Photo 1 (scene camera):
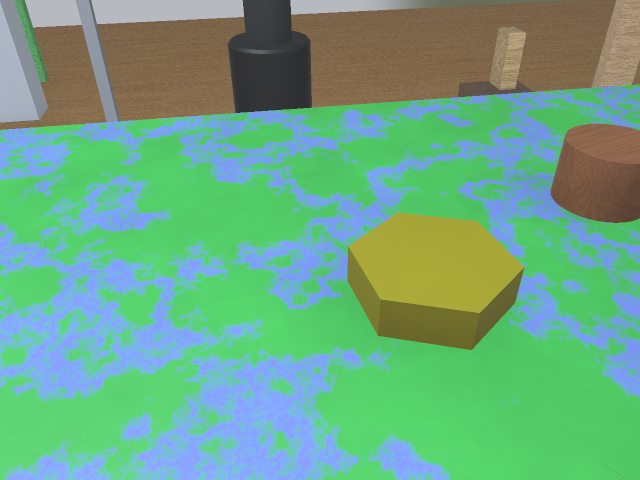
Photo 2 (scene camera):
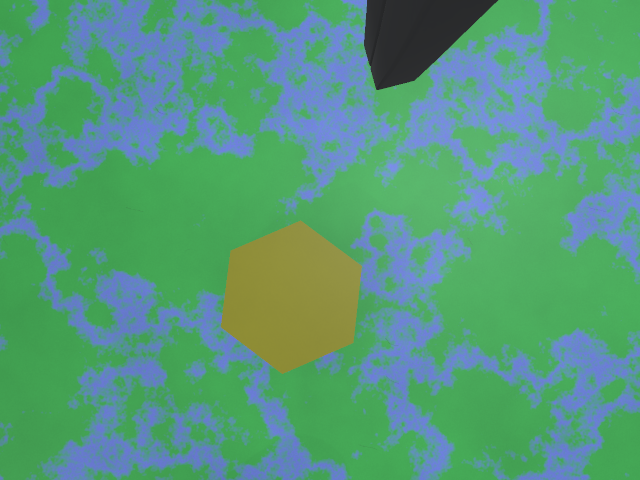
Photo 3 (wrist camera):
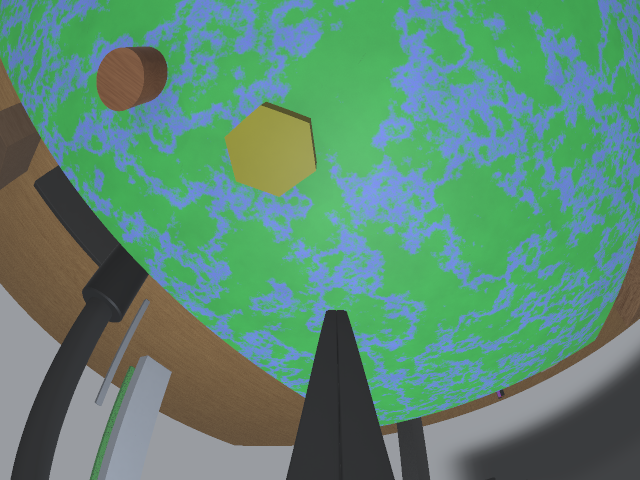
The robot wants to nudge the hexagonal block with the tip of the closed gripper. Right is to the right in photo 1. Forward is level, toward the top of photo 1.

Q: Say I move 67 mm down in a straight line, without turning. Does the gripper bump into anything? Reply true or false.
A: false
